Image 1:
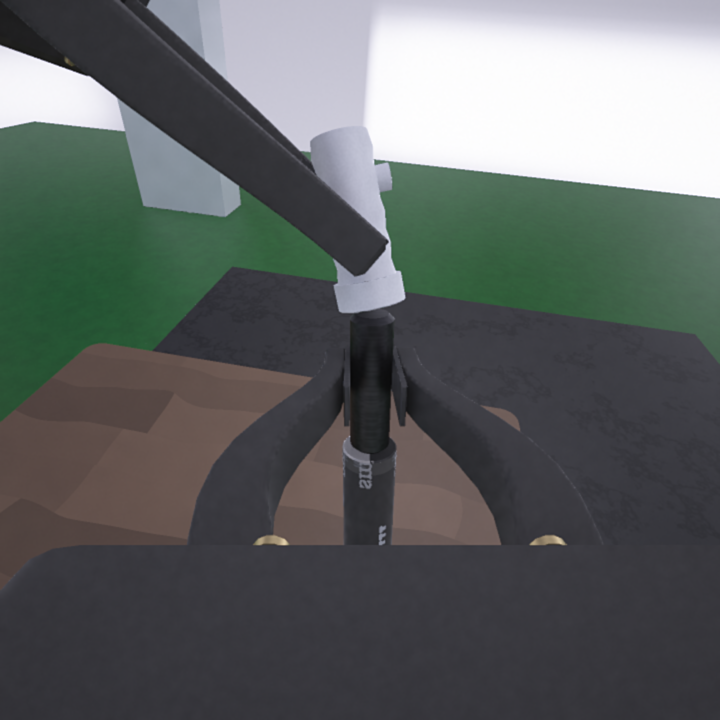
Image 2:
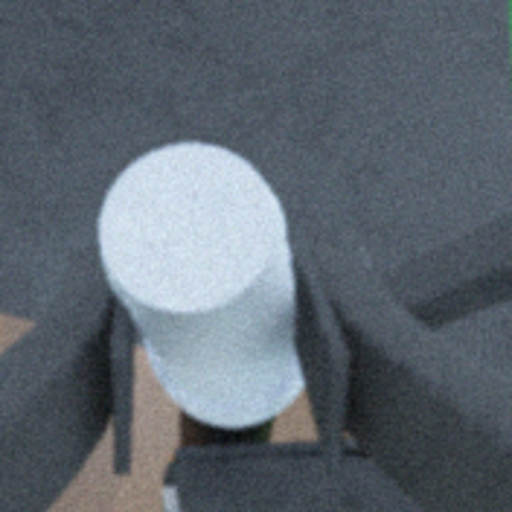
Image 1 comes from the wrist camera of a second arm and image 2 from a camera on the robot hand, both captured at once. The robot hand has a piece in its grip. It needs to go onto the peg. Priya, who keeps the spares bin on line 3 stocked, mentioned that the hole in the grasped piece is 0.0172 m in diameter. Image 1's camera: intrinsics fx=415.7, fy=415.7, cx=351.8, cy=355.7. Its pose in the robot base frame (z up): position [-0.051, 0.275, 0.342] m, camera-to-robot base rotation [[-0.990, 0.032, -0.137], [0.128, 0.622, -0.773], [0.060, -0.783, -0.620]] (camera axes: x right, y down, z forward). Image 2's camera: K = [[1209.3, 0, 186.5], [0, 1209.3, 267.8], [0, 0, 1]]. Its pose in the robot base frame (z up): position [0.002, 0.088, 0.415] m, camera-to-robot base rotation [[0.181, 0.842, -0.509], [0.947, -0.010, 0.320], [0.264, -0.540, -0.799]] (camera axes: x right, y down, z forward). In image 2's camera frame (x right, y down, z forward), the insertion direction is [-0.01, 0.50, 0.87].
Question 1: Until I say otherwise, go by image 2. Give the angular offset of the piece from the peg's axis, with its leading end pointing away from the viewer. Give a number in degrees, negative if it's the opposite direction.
13

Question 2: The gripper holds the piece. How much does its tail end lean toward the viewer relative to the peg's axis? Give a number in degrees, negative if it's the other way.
13

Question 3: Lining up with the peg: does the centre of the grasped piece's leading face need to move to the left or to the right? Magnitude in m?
0.0000 m

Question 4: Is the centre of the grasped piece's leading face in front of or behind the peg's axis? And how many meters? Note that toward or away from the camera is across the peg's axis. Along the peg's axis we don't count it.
0.0001 m in front

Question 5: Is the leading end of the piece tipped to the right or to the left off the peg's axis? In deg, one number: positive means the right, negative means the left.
7

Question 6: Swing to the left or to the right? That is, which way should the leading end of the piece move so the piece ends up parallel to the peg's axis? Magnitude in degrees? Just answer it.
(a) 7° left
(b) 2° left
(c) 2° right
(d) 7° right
a

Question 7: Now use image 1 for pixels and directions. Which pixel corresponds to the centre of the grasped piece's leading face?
(372, 304)

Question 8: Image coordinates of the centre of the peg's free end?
(372, 313)

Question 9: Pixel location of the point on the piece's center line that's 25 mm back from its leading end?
(357, 232)

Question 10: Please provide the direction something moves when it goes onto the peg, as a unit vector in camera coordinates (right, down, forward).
[0.00, 0.92, 0.40]

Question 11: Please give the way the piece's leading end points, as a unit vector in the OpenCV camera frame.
[0.21, 0.95, 0.25]

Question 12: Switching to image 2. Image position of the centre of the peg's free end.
(233, 356)

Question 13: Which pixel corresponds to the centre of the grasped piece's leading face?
(233, 347)

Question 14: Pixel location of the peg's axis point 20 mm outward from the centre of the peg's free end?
(239, 292)

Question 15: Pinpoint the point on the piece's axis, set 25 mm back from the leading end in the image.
(216, 302)

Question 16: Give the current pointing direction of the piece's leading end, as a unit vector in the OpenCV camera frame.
[0.13, 0.30, 0.95]

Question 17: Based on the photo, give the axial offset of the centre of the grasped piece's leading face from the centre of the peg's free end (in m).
0.0030

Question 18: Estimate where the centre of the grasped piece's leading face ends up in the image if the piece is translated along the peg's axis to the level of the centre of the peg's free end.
(232, 356)

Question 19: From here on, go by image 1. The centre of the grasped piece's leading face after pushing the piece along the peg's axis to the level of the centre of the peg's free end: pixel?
(371, 313)

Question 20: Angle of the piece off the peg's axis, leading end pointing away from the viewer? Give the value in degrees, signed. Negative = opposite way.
-8

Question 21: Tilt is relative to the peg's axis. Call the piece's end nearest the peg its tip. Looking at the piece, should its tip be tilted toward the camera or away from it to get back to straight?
away
